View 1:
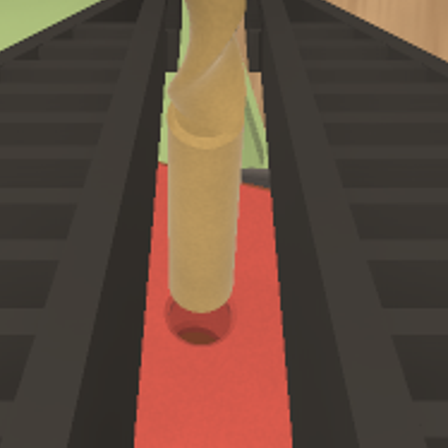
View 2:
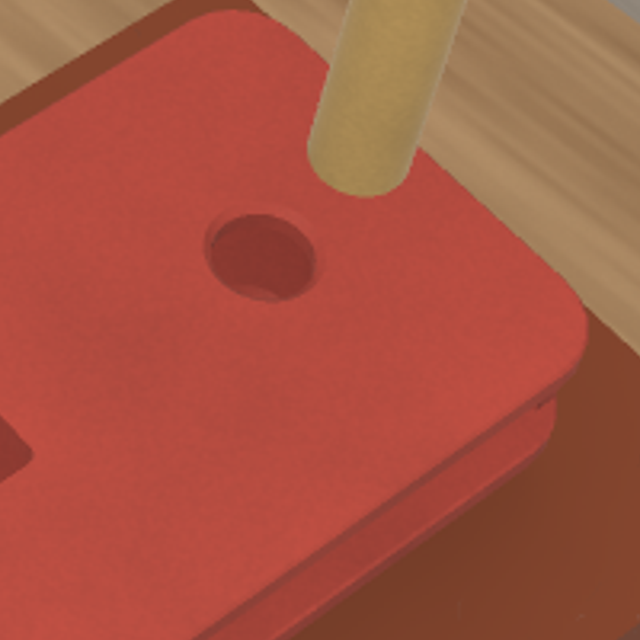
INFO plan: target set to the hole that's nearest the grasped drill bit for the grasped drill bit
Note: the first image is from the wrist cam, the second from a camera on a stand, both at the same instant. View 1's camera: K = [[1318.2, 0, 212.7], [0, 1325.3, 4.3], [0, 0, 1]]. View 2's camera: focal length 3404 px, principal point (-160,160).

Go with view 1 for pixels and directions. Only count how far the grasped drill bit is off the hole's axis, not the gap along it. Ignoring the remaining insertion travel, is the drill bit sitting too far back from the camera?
No.
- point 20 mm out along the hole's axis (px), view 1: (207,256)
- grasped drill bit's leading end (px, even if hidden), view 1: (200,285)
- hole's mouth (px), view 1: (200,313)
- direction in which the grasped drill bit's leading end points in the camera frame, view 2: [-0.06, 0.57, 0.82]
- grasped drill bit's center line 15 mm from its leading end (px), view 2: (385,71)
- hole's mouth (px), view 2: (264,251)

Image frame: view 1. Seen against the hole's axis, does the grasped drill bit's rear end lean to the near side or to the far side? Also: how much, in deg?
2° to the near side

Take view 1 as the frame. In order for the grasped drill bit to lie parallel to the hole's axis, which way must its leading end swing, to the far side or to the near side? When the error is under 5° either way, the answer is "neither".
neither
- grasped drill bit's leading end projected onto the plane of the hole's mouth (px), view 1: (193,351)
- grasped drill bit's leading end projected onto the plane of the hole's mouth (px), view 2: (317,295)

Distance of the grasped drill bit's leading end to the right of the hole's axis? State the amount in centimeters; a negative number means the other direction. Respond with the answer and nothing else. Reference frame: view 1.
-0.05

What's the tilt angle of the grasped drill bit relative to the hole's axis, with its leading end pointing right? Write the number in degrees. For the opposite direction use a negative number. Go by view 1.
2

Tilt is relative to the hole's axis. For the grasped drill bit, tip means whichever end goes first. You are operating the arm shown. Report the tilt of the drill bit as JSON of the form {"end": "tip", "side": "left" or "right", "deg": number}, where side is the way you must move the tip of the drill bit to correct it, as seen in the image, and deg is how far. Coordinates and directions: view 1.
{"end": "tip", "side": "left", "deg": 2}
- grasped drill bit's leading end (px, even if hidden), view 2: (357,159)
